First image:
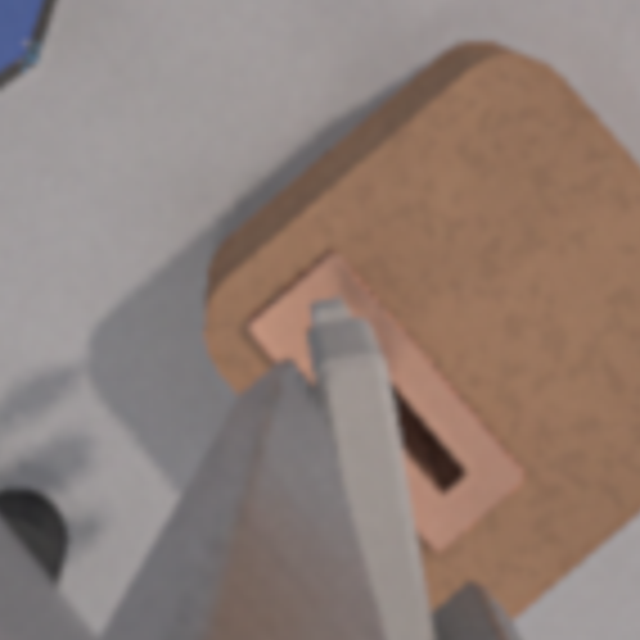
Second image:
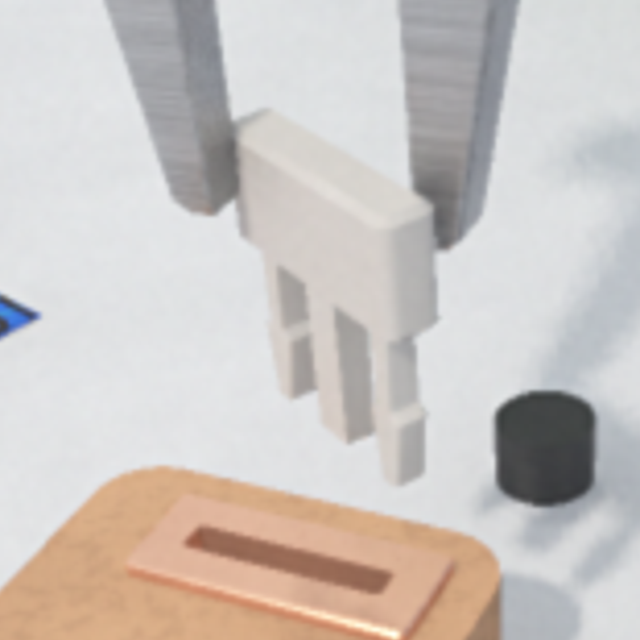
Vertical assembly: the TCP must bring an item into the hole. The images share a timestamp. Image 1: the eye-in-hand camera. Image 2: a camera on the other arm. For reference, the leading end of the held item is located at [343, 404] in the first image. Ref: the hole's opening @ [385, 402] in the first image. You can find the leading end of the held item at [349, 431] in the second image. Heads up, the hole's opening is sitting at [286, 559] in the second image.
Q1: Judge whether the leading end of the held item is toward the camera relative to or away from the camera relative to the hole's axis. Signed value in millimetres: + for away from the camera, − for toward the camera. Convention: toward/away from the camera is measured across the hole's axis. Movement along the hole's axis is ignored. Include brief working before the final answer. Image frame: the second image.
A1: The second image: leading end at [349, 431], hole at [286, 559]
The first image: leading end at [343, 404], hole at [385, 402]
Let g be the gap along the axis, d the offset away from the second image's camera, and s the offset to the right in the second image
s ≈ 10.1 mm
In the second image it looks 14.8 mm out along the axis: 0.78 g + 0.62 d - 0.02 s = 14.8
In the first image it looks -5.2 mm across the axis (right is positive): -0.61 d - 0.79 s = -5.2
Solving: g = 22.9 mm, d = -4.6 mm
Answer: -4.6
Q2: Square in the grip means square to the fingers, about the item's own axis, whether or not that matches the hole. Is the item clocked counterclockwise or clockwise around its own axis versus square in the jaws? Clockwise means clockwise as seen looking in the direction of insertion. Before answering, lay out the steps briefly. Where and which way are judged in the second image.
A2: Across its leading end, its midline runs from [334, 438] to [363, 424]
Square in the fingers, that would run from [341, 441] to [356, 421]
So it's rolled about 31° clockwise
Answer: clockwise
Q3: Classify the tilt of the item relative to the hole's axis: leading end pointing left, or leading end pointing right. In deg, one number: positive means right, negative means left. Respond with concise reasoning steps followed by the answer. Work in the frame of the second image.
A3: Leading end at [349, 431]
30 mm back along its center line: [327, 214]
If it were straight, that would be at [328, 212]
The difference has a component of 1.1 px left
At about 8.78 px/mm, that's 1.1 / 8.78 = 0.1 mm
Its back end leans asin(0.1 / 30) = 0° that way
Answer: 0
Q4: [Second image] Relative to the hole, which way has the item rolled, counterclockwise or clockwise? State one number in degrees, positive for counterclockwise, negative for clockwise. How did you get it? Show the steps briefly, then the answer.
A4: Across its leading end, its midline runs from [334, 438] to [363, 424]
Matched to the hole, that would run from [341, 441] to [356, 421]
So it's rolled about 31° clockwise
Answer: -31
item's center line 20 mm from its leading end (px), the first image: [360, 463]
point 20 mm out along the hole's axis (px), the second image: [270, 438]
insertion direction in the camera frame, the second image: [0.10, 0.77, 0.63]
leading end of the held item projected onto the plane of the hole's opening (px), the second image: [362, 571]
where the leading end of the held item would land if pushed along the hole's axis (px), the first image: [330, 349]
